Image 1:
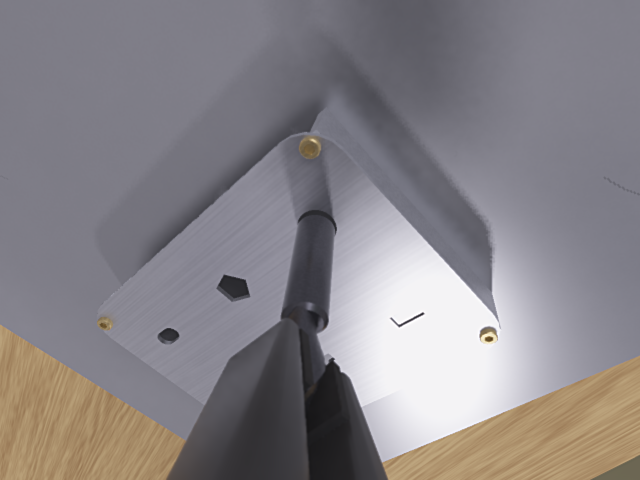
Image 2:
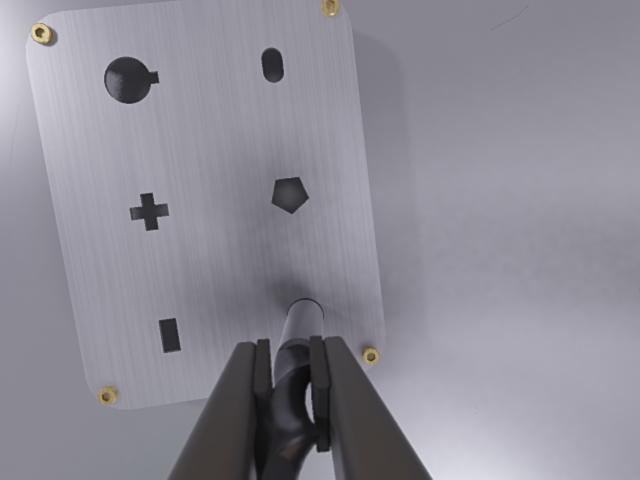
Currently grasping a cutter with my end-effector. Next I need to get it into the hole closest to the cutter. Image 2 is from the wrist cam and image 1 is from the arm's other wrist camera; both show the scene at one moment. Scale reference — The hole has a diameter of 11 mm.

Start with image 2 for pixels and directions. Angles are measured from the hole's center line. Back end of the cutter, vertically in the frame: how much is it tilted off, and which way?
2°, down

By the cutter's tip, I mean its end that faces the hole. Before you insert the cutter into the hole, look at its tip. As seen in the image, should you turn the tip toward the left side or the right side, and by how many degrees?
The left side, 5 degrees

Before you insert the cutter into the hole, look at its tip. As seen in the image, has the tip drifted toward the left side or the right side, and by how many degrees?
The right side, 5 degrees
